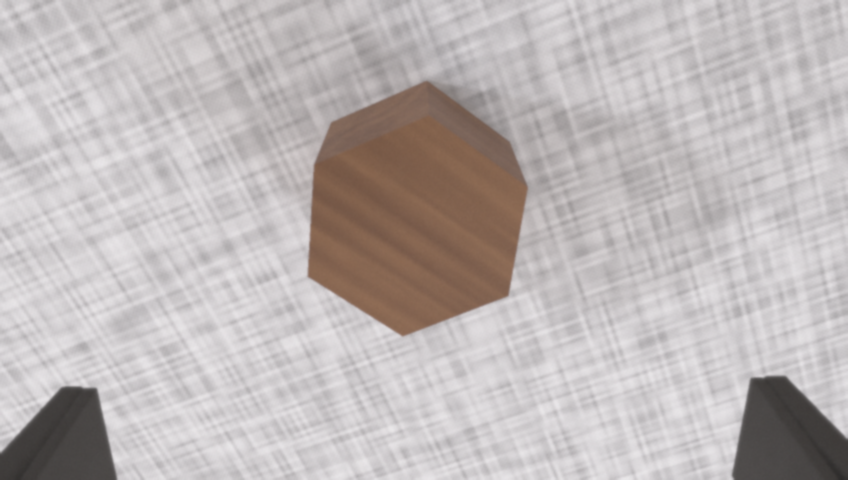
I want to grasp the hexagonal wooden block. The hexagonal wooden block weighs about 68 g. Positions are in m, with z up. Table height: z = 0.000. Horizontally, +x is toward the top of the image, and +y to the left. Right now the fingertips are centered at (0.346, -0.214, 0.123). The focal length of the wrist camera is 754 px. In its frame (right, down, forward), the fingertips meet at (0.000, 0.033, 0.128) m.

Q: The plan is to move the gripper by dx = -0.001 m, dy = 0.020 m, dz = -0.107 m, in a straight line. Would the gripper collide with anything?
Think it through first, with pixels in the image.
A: Path of the gripper's tip: (424, 431) to (354, 210)
Height above the table: 0.123 m to 0.015 m
Nothing is in the way.
Answer: No
